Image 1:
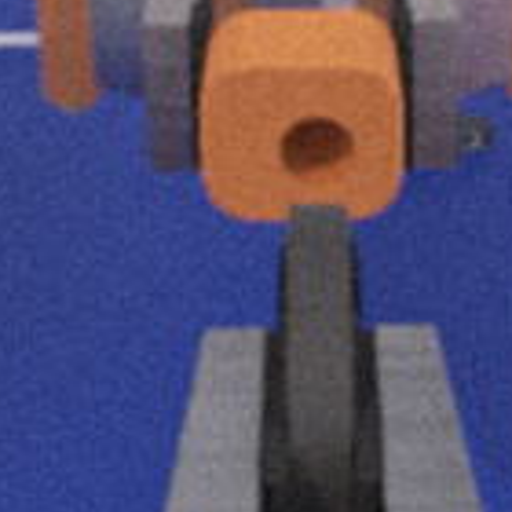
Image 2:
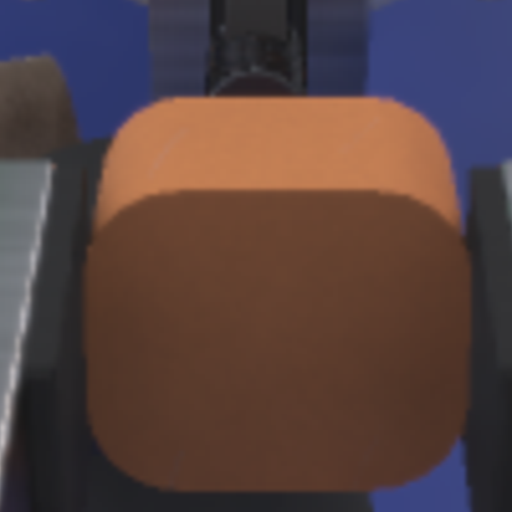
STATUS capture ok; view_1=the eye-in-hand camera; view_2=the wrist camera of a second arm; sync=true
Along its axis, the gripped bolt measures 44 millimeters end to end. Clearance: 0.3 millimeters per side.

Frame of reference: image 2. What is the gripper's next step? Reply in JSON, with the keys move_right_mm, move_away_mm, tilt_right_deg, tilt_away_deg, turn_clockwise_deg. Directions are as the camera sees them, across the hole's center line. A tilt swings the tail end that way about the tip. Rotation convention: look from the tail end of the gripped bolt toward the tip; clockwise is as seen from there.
{"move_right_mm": 0.0, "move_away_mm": 0.0, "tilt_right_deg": 0, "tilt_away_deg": 0, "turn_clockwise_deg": 0}
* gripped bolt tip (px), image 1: (318, 255)
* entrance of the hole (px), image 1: (317, 152)
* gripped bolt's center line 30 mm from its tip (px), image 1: (321, 435)
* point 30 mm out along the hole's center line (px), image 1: (319, 290)
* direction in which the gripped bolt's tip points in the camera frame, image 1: [-0.02, -0.53, 0.85]
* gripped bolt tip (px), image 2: (254, 120)
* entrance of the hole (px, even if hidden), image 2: (251, 246)
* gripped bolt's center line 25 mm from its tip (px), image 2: (257, 19)
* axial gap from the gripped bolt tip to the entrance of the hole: 23 mm
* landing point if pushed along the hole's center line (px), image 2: (251, 245)
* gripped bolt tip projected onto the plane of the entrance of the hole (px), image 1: (317, 151)
